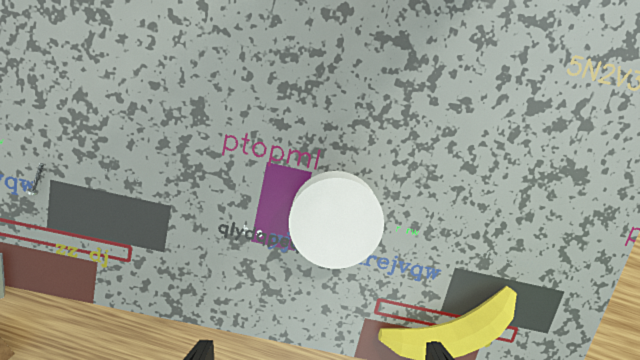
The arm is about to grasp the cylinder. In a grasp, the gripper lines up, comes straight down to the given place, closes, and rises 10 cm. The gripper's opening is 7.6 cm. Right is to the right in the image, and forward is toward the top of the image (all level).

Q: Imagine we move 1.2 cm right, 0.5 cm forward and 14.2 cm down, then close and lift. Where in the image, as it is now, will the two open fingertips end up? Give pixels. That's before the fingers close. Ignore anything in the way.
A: (285, 218) and (387, 219)

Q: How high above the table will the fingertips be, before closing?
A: 1.3 cm

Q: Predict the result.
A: It's held firmly, and lifts cleanly.

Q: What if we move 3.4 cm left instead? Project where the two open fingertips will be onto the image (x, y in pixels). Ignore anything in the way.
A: (121, 352) and (331, 354)

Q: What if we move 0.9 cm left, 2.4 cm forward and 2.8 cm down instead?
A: (209, 259) and (389, 261)
